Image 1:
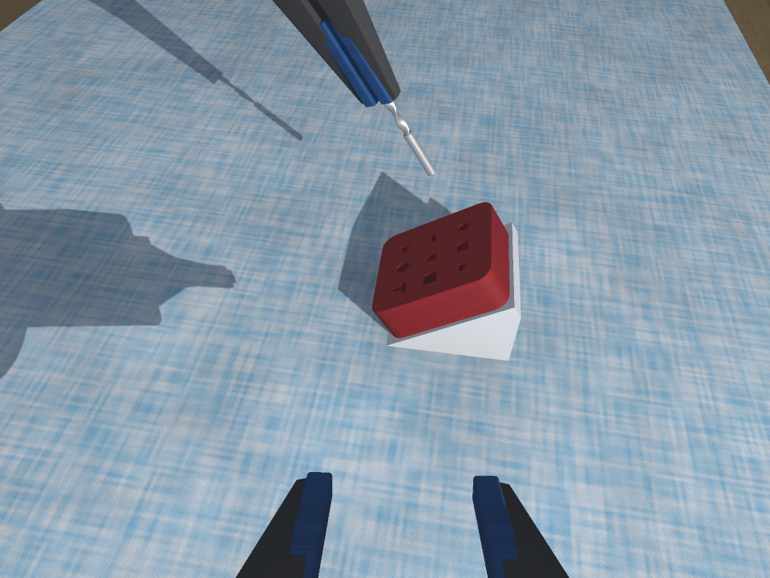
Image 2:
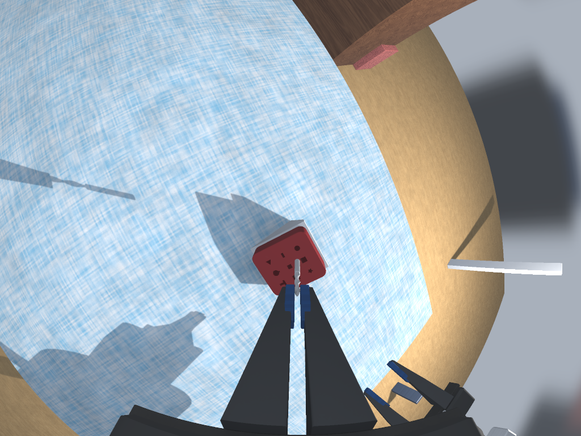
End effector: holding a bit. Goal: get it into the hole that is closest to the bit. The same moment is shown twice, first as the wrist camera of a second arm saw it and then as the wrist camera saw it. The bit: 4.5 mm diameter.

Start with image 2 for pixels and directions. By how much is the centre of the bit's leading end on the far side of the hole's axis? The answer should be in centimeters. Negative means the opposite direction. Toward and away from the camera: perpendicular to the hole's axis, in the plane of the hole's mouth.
-0.1
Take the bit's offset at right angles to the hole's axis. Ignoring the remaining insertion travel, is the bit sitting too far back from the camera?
No.
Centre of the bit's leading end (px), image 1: [432, 173]
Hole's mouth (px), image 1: [463, 226]
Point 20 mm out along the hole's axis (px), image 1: [444, 197]
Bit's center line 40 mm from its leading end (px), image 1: [389, 104]
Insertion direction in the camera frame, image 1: [0.51, 0.65, 0.56]
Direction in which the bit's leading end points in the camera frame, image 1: [0.51, 0.65, 0.56]
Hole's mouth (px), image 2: [297, 248]
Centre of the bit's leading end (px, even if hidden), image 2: [297, 260]
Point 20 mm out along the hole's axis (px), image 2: [297, 256]
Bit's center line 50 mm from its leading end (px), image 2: [297, 291]
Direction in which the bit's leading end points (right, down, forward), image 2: [0.02, -0.25, 0.97]
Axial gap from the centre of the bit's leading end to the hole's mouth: 3.4 cm
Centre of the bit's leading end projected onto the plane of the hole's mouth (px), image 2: [297, 247]
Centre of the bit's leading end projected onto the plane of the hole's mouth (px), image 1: [464, 224]
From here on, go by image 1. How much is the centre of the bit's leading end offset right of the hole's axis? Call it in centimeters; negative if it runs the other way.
0.1
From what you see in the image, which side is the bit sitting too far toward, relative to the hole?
The right
